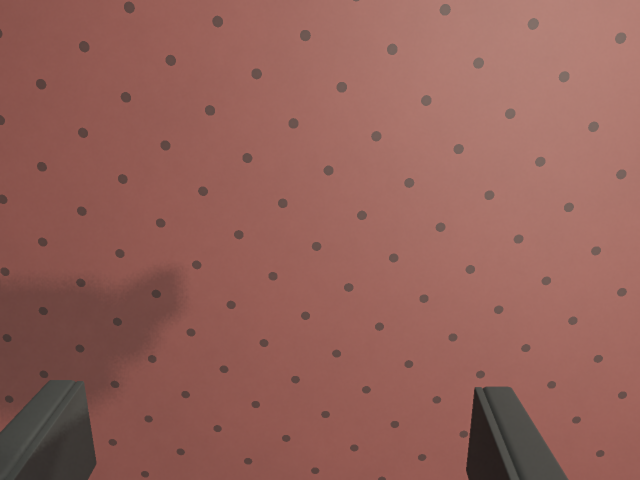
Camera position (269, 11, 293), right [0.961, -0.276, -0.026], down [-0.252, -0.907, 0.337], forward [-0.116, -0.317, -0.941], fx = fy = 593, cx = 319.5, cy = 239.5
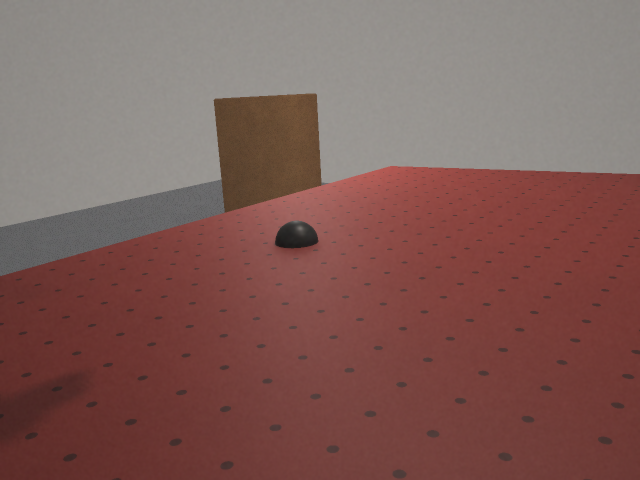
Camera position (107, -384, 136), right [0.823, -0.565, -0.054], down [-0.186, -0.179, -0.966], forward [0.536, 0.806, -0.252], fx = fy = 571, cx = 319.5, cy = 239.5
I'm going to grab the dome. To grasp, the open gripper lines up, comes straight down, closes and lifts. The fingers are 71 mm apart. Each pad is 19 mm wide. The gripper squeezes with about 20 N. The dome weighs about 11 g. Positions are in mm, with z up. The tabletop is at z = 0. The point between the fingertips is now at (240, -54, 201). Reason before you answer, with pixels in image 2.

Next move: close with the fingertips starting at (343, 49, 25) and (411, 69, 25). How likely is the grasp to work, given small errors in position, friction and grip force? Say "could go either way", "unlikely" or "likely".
Open fingertips: (270, 224) and (320, 209)
Their height above the table: 25 mm
Way in: clear.
Between the pads: nothing. They close 4 mm short of it.
Answer: unlikely
